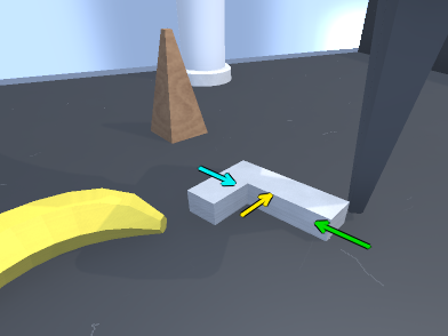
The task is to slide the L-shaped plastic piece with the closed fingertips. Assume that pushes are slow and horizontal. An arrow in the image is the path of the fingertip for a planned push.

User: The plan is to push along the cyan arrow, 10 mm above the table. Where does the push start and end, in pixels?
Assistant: From (200, 168) to (233, 183)

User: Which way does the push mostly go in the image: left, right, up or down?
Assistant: right

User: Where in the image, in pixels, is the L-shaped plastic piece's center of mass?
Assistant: (263, 196)

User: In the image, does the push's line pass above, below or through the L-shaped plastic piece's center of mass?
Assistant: Through it

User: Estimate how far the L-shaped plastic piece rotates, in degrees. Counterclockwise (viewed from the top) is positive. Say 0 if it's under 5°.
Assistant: 0
